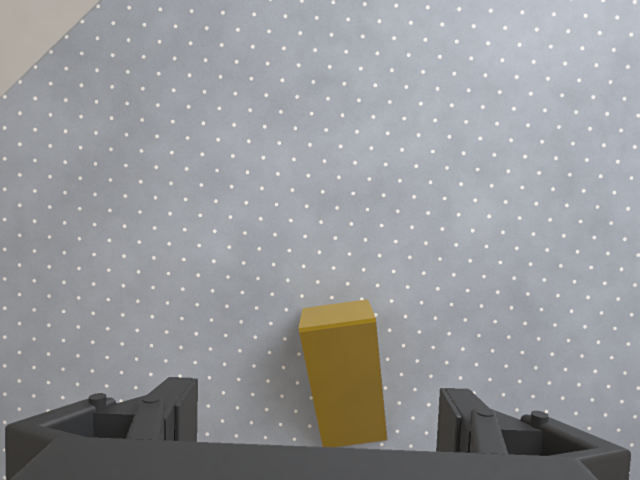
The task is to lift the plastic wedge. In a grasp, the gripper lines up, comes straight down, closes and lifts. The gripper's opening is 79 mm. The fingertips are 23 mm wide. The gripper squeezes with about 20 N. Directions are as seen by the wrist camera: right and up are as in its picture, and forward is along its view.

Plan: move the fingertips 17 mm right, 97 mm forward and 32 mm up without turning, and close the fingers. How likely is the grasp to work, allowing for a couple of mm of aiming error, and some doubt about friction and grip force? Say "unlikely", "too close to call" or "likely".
too close to call

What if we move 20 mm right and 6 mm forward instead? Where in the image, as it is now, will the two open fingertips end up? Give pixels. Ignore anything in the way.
[259, 405] and [491, 414]

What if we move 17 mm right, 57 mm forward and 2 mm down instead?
[266, 373] and [445, 380]

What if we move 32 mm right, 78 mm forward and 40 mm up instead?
[302, 275] and [466, 281]

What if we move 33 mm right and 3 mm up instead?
[299, 400] and [538, 410]

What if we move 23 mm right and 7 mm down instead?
[268, 431] and [508, 441]

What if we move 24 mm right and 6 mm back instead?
[267, 418] and [516, 428]

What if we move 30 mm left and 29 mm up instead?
[107, 324] and [347, 333]

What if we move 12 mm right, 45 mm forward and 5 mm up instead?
[252, 362] and [441, 369]
